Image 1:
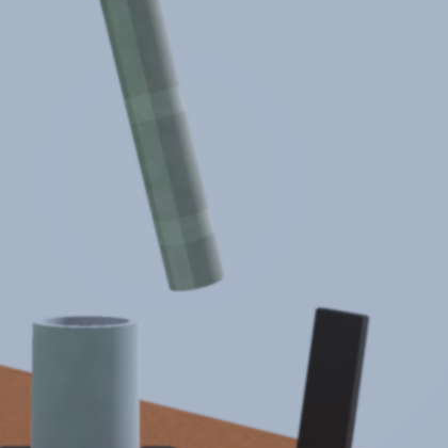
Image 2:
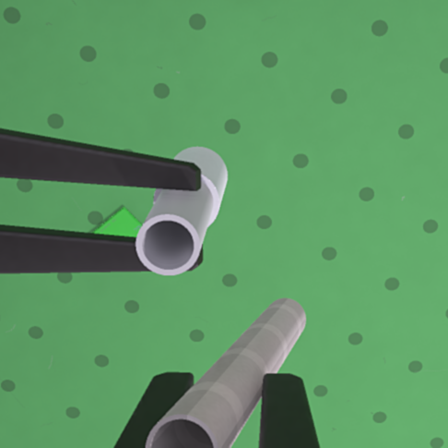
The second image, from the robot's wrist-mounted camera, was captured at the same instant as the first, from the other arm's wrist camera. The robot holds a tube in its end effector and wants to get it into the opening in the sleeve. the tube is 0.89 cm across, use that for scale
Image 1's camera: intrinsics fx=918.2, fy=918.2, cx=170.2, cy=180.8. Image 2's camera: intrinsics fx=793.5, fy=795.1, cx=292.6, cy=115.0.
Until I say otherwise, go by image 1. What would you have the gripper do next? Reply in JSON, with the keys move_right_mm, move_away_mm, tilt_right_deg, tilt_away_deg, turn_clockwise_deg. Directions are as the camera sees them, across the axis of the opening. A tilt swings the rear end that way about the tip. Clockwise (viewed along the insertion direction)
{"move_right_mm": -15.6, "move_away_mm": -25.1, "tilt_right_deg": 14, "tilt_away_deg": 9, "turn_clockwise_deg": 0}
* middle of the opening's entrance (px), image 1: (86, 320)
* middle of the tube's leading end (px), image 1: (196, 282)
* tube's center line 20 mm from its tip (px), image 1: (167, 158)
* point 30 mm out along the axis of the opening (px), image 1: (88, 89)
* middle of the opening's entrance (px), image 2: (168, 245)
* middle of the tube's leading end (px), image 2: (285, 318)
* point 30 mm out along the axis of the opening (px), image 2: (142, 303)
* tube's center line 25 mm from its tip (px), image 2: (264, 345)
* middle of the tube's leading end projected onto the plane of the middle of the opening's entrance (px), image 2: (285, 312)
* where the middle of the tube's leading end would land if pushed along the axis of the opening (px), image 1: (196, 303)
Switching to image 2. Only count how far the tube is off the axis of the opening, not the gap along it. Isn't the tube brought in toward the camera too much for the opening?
No
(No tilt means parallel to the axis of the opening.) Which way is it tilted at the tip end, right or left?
right
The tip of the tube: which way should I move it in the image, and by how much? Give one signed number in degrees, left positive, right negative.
11.1°
